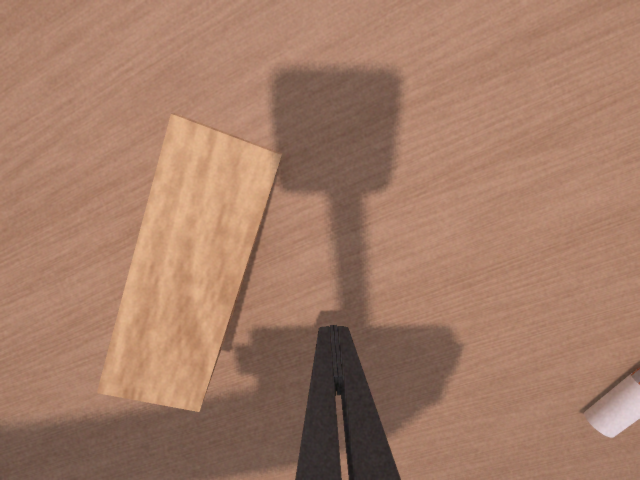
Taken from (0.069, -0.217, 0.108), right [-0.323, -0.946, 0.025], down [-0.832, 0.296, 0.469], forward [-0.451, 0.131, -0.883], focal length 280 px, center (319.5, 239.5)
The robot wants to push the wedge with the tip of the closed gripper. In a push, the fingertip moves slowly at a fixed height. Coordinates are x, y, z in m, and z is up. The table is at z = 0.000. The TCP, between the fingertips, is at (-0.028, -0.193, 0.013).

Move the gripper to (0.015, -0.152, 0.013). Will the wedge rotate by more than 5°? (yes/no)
yes

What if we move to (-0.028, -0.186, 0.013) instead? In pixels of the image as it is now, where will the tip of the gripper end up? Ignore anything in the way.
(318, 337)
